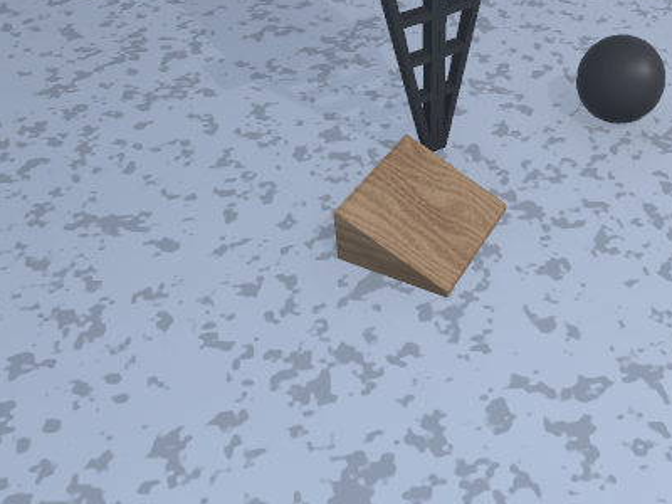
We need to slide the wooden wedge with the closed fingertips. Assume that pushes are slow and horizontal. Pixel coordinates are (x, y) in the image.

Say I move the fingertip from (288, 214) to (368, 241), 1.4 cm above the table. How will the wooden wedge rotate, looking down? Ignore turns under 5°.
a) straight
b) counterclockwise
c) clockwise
b

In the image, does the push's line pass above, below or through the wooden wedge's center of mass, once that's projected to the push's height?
Below it

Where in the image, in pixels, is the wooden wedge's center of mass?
(411, 213)

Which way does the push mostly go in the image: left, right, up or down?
right
